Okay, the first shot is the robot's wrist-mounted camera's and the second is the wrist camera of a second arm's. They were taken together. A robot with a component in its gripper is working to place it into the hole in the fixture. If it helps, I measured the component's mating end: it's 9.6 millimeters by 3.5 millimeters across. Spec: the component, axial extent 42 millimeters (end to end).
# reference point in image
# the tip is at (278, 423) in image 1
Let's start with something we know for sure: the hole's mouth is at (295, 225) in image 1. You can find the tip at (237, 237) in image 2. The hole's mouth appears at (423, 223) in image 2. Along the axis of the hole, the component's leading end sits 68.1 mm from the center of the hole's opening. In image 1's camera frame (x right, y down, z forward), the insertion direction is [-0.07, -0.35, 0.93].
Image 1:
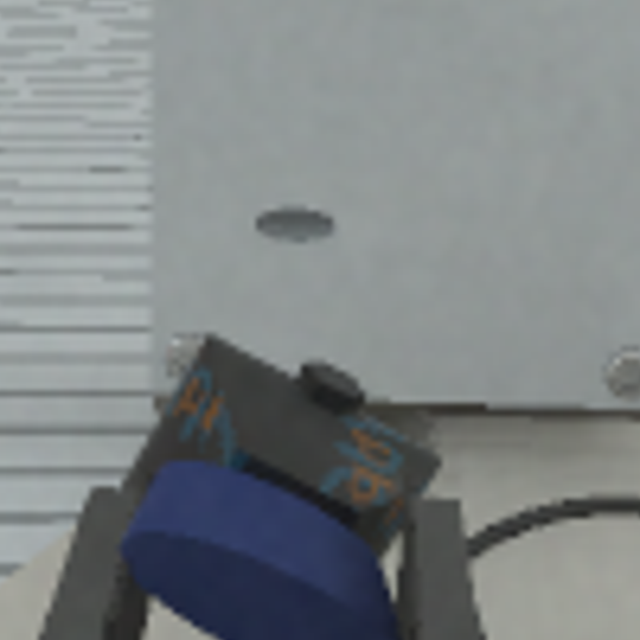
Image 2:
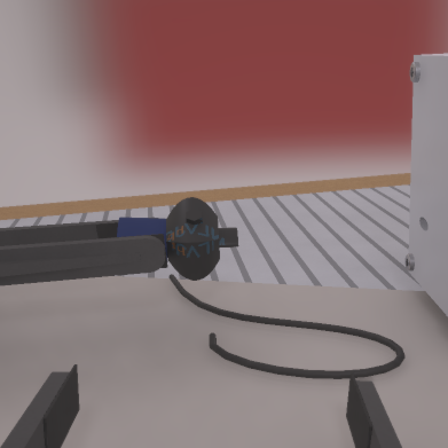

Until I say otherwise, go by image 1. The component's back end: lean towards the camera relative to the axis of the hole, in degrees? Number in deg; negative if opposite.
+2
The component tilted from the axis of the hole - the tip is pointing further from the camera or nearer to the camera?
Further
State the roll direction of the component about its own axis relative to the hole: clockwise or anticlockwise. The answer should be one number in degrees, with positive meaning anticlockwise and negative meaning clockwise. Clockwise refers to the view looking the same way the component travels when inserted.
-28
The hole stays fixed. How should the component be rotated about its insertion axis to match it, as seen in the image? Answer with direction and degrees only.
counterclockwise 28 degrees
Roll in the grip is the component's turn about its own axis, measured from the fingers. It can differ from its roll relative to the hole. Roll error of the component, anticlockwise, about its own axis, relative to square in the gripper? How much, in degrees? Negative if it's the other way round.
-27
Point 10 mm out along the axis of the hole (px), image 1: (293, 247)
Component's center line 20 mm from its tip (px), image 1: (274, 503)
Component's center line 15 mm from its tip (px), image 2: (195, 238)
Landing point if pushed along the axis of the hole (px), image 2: (423, 223)
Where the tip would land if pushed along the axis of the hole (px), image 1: (296, 224)
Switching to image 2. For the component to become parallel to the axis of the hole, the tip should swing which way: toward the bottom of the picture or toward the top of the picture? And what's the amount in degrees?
2° up
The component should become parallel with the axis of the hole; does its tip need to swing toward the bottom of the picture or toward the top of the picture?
Up
